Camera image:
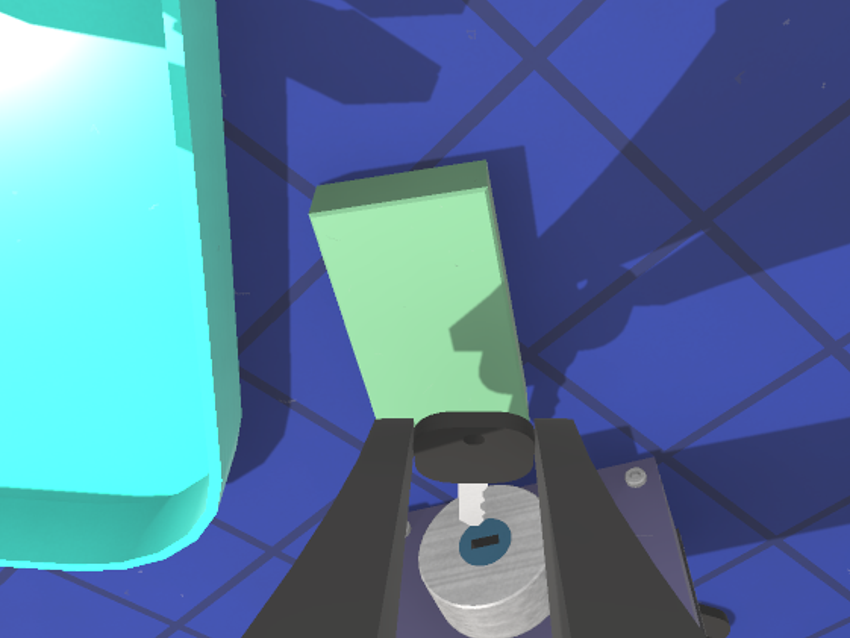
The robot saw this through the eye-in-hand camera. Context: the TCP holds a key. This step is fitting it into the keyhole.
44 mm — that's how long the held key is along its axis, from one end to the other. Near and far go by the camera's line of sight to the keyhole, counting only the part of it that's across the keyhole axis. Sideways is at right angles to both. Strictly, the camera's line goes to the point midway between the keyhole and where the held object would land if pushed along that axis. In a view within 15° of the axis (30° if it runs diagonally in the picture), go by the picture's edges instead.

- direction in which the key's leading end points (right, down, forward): [0.00, 0.63, 0.78]
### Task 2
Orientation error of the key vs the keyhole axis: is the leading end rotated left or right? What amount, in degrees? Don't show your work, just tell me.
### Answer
left, 10°
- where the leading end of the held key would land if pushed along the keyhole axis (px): (484, 540)
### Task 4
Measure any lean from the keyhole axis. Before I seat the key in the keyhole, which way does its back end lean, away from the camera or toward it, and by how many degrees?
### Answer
Toward the camera, by 21 degrees.
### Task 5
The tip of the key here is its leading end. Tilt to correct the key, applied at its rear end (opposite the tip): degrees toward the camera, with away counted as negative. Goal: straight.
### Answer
-21°
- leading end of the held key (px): (474, 520)
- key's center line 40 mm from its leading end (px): (474, 430)
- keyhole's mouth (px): (484, 541)
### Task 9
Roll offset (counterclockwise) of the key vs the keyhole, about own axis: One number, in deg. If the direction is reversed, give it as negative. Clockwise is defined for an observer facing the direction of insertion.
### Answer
-3
